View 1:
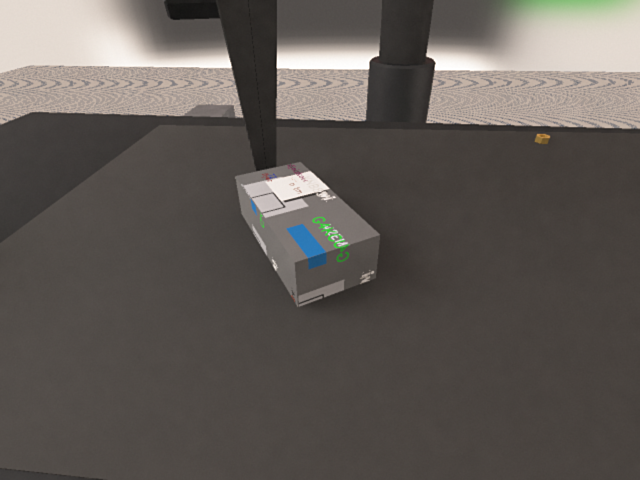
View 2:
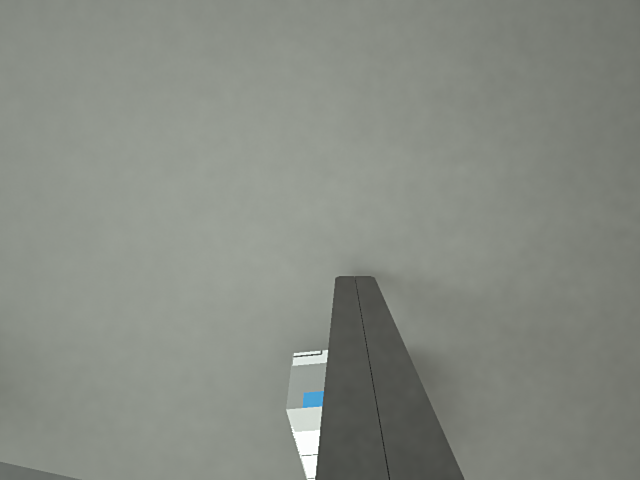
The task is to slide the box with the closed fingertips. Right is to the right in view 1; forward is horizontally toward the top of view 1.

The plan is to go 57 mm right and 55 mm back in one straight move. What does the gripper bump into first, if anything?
The box
